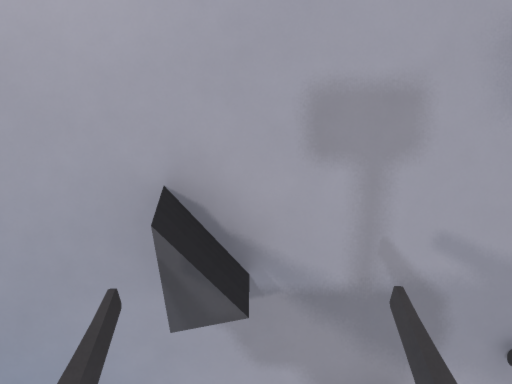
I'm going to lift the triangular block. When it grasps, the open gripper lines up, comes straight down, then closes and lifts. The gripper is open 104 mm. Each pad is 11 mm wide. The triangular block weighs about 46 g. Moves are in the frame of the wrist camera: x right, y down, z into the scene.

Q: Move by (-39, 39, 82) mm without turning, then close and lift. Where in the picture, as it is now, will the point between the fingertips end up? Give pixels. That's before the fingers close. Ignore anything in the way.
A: (189, 324)

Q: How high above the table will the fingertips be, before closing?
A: 18 mm

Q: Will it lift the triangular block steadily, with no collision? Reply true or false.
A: false

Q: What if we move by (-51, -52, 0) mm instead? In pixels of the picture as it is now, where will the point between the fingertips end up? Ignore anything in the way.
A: (123, 158)

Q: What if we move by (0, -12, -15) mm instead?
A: (255, 272)

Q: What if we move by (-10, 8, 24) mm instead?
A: (234, 298)

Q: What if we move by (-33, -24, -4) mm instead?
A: (167, 232)

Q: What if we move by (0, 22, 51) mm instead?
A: (255, 311)

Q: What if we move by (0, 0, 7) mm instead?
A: (255, 290)
